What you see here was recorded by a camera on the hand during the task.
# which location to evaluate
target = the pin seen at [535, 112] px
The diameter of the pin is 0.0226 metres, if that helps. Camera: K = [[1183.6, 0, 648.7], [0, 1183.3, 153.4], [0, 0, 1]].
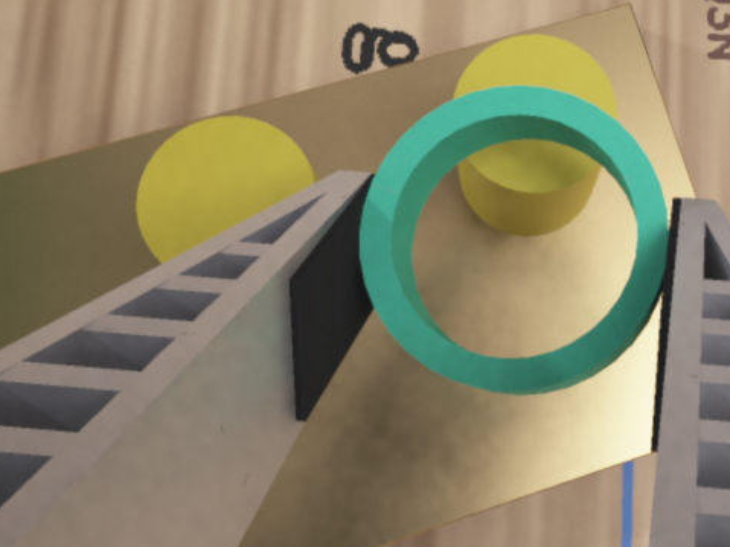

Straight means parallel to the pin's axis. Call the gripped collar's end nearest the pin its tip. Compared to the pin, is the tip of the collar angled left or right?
Right.

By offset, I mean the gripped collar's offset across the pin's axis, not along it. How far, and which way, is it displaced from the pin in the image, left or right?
1.1 mm left

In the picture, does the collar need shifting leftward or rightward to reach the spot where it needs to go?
It needs shifting rightward.

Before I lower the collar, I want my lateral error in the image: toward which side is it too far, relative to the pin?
The left.

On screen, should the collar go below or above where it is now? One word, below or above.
above
